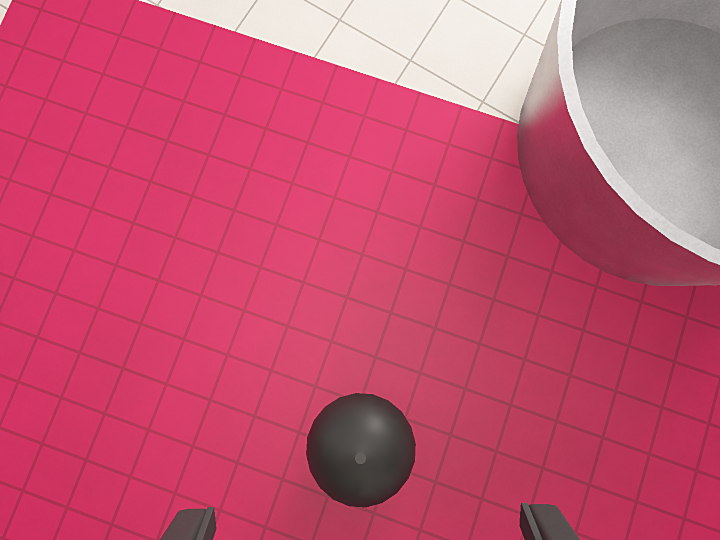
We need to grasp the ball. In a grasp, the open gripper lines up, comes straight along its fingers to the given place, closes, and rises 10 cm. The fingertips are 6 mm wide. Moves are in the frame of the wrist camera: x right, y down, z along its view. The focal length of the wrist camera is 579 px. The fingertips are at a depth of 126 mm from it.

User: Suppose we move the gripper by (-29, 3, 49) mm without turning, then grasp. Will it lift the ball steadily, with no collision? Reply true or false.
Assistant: false

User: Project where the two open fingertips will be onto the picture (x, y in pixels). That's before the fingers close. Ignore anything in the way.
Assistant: (161, 459) and (379, 456)

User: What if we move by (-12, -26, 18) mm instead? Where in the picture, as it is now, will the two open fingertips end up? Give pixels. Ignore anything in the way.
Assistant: (185, 381) and (451, 377)

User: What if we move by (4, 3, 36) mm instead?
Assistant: (263, 472) and (499, 469)

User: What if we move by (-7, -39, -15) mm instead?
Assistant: (161, 347) and (506, 342)

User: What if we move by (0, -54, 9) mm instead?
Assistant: (225, 270) and (508, 265)

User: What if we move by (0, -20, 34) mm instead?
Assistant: (246, 392) and (485, 388)

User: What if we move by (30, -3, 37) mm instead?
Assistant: (355, 449) and (590, 446)
